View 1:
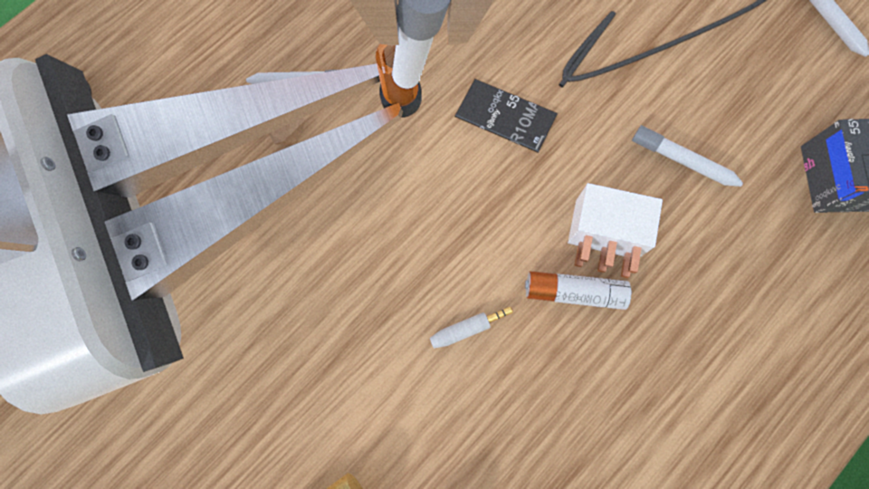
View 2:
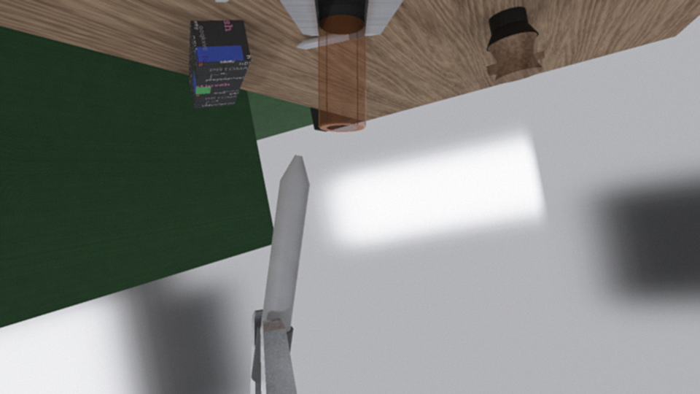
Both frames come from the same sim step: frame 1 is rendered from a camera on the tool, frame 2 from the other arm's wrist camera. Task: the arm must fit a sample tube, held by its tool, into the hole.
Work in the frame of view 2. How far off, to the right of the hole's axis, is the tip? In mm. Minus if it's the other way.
-11.9
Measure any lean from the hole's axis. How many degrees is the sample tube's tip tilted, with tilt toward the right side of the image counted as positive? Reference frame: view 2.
8.0°
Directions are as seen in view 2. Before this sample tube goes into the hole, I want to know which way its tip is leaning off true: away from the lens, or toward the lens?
Toward the lens
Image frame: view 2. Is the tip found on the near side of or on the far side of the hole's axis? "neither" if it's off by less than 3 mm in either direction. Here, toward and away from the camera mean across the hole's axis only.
neither
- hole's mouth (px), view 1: (395, 55)
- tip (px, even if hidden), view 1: (404, 81)
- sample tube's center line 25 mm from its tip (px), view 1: (411, 53)
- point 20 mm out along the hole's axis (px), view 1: (391, 23)
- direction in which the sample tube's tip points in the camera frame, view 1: [-0.12, -0.03, 0.99]
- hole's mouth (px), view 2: (342, 128)
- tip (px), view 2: (298, 155)
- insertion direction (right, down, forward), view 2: [-0.01, -1.00, 0.02]
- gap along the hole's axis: 7.6 mm
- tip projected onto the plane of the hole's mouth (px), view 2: (298, 127)
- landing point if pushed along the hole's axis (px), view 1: (405, 90)
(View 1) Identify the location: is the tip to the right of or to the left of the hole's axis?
right
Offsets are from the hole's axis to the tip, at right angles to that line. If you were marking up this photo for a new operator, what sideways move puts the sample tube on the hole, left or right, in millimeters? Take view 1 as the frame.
Left, 1.9 mm
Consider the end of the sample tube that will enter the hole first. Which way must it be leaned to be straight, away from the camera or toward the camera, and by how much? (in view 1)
Toward the camera, 7.1°
